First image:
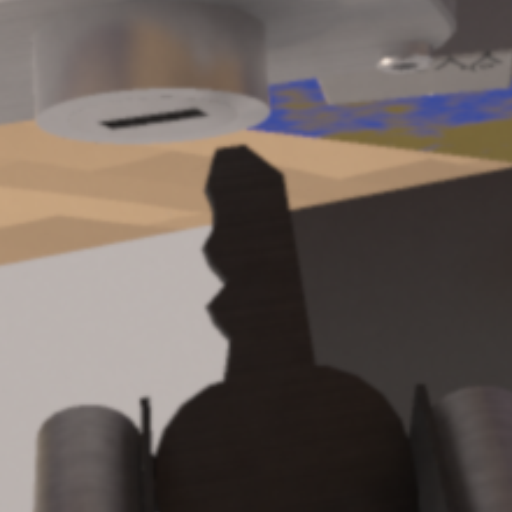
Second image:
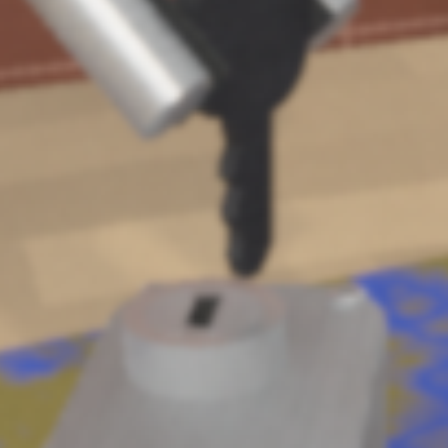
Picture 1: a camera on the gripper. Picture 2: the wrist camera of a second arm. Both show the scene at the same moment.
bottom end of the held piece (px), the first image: x=228, y=149
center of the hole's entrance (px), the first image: x=153, y=118
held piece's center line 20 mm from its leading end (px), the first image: x=266, y=381
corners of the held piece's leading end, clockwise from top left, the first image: x=216, y=147, x=245, y=143, x=241, y=151, x=212, y=154
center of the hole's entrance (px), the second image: x=203, y=311
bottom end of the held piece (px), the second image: x=245, y=275
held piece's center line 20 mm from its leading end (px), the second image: x=245, y=109
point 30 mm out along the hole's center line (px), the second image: x=188, y=63
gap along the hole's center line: 2 mm
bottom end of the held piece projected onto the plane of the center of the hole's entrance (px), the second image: x=246, y=294
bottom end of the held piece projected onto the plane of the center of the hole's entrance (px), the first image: x=227, y=121
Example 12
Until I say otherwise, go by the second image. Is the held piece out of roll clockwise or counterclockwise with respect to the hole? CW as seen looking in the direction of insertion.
clockwise
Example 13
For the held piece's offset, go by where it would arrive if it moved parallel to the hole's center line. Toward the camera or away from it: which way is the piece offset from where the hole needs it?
Away
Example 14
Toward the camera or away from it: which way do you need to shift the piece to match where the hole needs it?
Toward
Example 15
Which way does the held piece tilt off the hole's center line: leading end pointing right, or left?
left
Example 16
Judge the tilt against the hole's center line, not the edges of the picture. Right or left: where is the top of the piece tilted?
right
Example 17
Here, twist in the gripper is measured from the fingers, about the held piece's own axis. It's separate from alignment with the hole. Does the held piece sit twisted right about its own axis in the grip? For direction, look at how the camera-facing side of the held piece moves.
no
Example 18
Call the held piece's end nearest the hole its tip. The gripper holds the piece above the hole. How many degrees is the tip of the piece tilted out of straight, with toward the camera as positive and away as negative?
+6°
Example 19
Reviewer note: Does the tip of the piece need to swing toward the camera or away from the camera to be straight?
The tip needs to swing 6° away from the camera.
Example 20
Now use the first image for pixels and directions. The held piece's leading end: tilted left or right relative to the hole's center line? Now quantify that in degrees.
6 degrees left
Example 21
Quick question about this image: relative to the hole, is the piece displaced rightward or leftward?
It's displaced rightward.
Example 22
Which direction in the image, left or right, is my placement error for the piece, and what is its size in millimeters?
Right, 6 mm
